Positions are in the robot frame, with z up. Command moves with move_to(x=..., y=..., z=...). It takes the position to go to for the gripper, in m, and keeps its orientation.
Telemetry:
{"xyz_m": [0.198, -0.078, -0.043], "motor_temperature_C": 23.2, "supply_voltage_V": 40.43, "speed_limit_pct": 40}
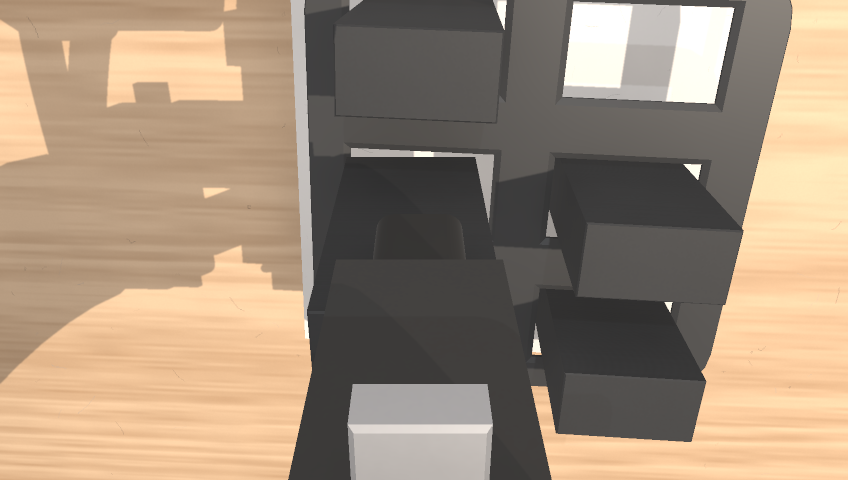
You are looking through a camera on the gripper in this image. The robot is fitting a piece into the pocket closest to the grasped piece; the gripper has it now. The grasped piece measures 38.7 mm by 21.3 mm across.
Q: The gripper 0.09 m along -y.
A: move_to(x=0.198, y=-0.168, z=-0.043)
